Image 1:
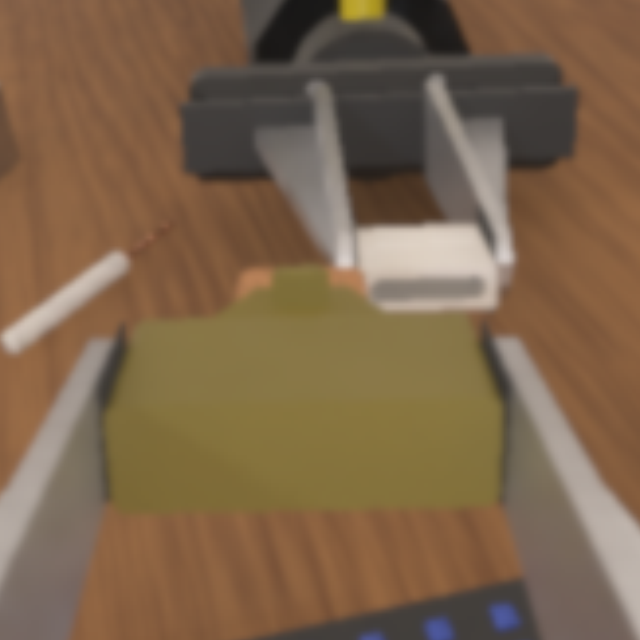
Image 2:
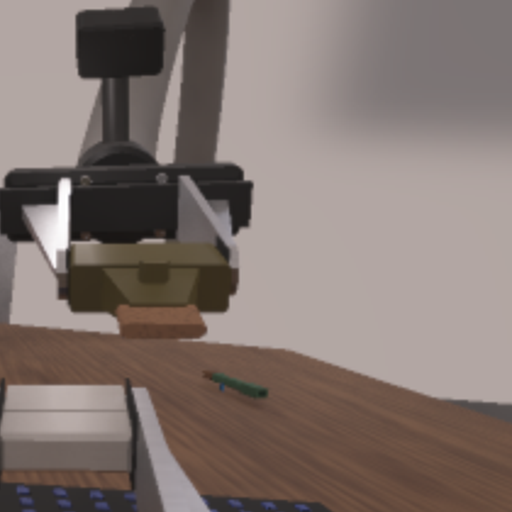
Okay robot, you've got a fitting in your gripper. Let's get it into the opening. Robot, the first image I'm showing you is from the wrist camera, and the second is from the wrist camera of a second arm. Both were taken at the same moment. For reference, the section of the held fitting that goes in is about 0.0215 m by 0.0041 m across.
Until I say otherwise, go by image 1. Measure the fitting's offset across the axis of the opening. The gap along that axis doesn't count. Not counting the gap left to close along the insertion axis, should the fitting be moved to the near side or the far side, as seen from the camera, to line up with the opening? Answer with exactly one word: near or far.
far
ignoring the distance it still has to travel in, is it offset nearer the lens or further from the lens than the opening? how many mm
nearer the lens, 14.3 mm
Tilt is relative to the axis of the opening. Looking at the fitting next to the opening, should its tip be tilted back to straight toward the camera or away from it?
Its tip should be tilted back toward the camera.
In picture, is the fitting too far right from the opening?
No
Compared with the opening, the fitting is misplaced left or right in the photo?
Left
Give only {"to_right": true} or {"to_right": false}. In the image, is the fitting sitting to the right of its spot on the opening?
{"to_right": false}
